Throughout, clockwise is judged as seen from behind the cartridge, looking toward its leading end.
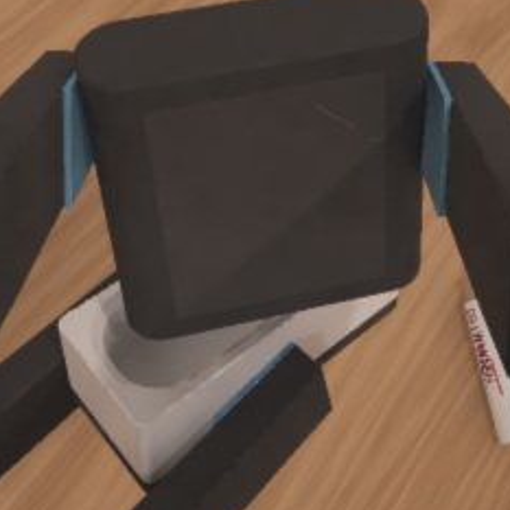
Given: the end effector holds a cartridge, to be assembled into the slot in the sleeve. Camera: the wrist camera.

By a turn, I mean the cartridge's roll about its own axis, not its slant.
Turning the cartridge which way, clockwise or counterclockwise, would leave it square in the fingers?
Clockwise
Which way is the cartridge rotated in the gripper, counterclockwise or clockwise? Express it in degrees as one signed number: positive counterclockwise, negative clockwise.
13
